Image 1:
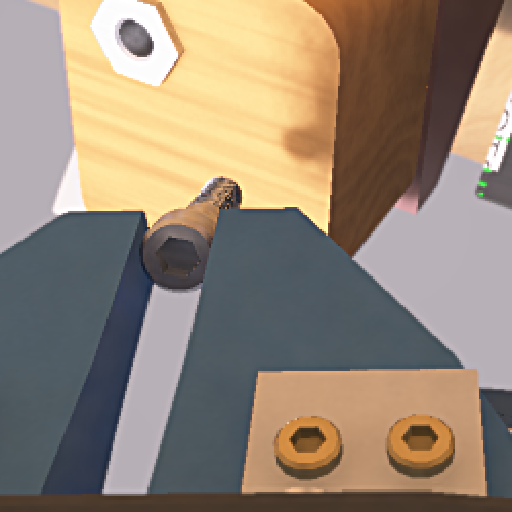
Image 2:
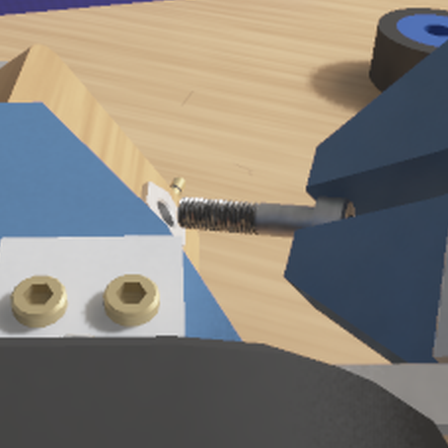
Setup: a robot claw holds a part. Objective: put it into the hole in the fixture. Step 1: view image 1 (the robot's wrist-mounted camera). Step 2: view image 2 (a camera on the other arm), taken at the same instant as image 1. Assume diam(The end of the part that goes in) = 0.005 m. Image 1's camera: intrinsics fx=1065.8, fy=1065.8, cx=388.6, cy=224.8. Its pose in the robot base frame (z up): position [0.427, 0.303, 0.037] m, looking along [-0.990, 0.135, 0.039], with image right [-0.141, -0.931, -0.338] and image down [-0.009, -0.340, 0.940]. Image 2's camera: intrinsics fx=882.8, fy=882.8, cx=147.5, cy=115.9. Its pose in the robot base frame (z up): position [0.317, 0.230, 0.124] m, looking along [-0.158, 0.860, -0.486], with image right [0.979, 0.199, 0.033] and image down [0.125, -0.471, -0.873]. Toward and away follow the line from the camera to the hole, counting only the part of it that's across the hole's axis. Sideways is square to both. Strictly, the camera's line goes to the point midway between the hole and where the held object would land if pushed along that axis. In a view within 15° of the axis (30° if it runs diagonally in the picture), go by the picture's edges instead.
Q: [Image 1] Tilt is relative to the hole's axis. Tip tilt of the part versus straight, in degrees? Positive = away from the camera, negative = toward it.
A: +31.7°
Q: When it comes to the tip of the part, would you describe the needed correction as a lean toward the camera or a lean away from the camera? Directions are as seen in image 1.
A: Toward
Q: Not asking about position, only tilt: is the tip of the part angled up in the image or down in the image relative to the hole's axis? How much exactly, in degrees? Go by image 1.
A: 0.6° down
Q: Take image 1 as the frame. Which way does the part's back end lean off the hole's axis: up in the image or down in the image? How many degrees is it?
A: 0.6° up
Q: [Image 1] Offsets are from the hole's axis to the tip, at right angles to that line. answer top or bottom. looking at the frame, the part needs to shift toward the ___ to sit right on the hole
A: top
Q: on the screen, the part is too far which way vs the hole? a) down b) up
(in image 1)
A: a
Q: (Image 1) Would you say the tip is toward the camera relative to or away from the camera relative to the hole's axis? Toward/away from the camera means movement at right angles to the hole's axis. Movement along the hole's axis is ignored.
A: Toward
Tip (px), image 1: (222, 195)
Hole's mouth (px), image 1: (134, 40)
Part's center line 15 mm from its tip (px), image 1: (198, 228)
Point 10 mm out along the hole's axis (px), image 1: (84, 74)
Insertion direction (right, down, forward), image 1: [0.42, -0.54, 0.73]
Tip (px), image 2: (182, 212)
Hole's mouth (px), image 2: (167, 213)
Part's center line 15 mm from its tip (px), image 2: (276, 220)
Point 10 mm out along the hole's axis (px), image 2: (212, 186)
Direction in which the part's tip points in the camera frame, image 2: [-0.90, -0.03, 0.43]
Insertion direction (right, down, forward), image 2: [-0.80, 0.50, 0.33]
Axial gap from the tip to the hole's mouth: 11.0 mm
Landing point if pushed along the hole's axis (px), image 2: (126, 245)
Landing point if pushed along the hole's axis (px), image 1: (268, 151)
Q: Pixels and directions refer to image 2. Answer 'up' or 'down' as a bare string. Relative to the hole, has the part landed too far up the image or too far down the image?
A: down
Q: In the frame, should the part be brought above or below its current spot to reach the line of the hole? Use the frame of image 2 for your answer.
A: Above
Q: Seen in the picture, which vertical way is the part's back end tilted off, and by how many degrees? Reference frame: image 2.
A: Down, 31.1°
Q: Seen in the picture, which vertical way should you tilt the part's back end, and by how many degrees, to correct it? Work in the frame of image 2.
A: Up, 31.1°
